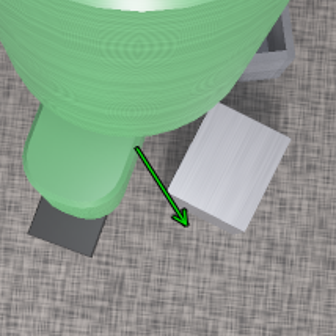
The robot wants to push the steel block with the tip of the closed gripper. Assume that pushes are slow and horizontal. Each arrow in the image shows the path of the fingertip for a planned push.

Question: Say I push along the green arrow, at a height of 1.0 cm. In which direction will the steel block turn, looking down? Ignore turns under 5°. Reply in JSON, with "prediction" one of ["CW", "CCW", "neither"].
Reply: {"prediction": "CCW"}
